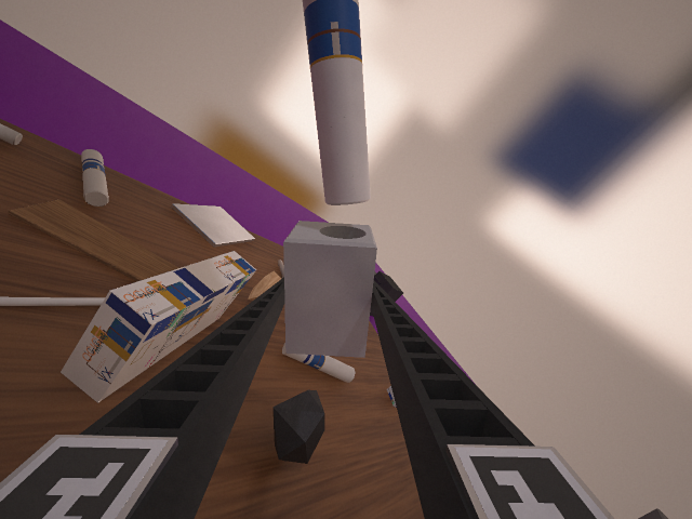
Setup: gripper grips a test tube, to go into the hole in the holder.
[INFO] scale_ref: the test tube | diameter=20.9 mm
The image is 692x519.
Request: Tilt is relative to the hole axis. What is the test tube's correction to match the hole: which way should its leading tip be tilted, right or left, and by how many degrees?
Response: Left, 9 degrees
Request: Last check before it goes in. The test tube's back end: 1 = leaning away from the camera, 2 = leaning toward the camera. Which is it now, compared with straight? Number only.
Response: 1
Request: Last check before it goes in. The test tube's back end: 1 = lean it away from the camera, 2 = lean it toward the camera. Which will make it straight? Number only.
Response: 2
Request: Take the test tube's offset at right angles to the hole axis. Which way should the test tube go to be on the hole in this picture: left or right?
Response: left
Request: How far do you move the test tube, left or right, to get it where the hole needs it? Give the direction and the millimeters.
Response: 1 mm left
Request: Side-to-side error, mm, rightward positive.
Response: 1 mm
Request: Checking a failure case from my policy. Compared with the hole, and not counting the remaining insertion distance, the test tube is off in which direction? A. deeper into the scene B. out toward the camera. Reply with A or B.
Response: A
